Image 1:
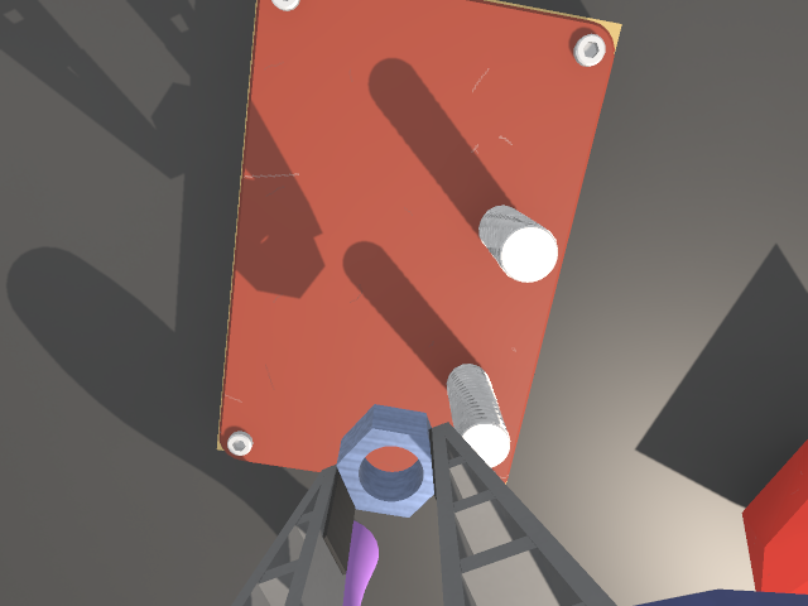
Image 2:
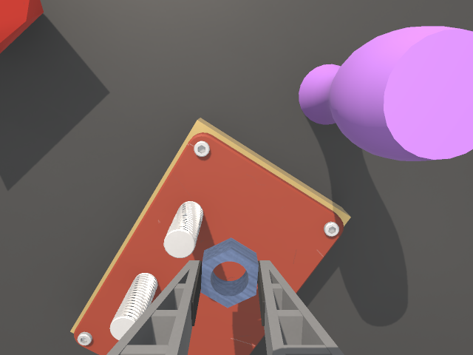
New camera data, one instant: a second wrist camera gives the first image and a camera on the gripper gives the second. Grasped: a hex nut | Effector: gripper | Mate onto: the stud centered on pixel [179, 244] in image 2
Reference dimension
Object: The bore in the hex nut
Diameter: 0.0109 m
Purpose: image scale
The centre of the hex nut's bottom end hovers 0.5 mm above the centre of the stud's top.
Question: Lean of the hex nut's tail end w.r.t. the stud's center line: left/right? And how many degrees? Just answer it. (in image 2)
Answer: 1° right

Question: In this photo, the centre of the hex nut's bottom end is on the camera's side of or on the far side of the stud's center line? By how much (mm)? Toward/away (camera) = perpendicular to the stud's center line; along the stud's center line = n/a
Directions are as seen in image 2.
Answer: 3.9 mm to the far side

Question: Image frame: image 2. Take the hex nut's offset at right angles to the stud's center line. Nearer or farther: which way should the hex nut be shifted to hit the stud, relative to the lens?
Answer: Nearer

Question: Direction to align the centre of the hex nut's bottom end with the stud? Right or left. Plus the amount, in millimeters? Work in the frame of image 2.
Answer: 16.3 mm left

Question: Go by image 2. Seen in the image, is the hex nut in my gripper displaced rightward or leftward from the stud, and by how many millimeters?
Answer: Rightward, 16.3 mm
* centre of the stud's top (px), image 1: (484, 446)
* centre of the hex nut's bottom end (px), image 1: (392, 446)
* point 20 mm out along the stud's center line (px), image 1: (502, 516)
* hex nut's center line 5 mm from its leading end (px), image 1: (391, 462)
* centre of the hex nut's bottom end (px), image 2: (229, 265)
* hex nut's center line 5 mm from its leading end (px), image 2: (229, 273)
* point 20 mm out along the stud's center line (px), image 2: (166, 279)
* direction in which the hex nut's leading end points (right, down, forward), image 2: [-0.02, -0.21, 0.98]
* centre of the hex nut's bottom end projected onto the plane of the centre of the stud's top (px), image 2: (229, 264)
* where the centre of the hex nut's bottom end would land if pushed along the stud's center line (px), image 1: (392, 444)

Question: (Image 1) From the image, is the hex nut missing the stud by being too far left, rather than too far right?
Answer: Yes
